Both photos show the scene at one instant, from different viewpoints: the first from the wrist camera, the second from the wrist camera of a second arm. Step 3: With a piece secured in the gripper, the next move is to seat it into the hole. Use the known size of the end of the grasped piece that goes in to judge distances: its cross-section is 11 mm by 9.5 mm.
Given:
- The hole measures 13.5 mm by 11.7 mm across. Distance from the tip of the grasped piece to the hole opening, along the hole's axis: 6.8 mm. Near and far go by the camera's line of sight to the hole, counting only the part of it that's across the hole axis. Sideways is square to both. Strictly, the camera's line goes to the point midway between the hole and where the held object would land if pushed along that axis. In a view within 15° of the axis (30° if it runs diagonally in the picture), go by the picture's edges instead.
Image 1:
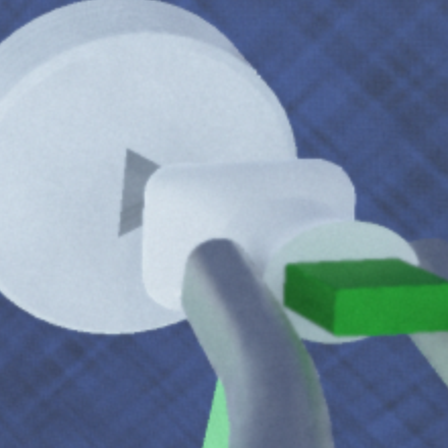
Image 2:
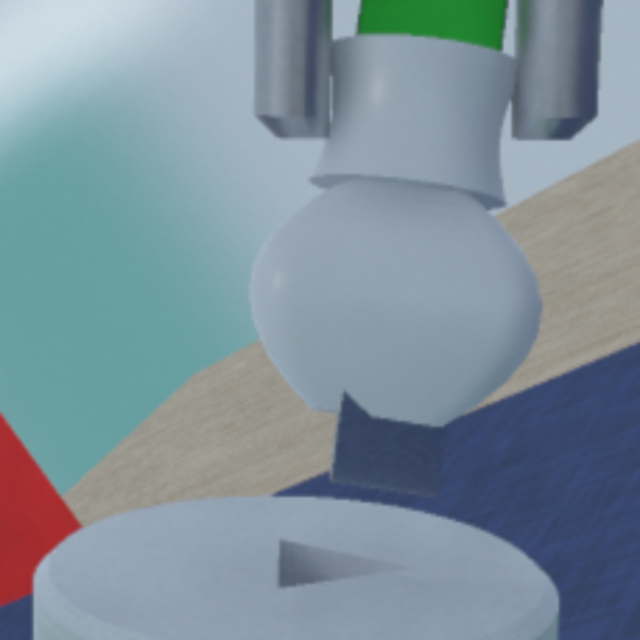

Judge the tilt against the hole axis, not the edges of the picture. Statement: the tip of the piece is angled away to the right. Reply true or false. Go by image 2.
false

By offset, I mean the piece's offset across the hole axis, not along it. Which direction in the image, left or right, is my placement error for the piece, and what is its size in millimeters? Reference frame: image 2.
Right, 3.5 mm

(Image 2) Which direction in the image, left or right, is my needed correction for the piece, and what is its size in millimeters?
Left, 3.5 mm

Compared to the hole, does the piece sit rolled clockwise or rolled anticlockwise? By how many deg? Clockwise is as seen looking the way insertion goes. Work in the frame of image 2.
clockwise, 1 degree

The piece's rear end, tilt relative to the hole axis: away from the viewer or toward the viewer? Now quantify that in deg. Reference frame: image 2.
away, 15 degrees

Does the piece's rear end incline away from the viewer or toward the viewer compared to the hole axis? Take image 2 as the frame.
away

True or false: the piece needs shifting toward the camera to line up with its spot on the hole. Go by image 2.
True

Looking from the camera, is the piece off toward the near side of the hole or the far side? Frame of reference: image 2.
Far side
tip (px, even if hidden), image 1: [192, 206]
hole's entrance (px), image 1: [151, 192]
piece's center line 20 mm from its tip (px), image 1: [262, 242]
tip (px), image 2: [365, 486]
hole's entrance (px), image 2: [323, 564]
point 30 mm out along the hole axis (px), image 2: [331, 221]
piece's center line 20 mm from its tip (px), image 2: [396, 260]
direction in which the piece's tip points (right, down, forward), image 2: [-0.15, 0.99, -0.07]
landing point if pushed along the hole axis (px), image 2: [363, 561]
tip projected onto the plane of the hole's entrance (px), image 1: [178, 183]
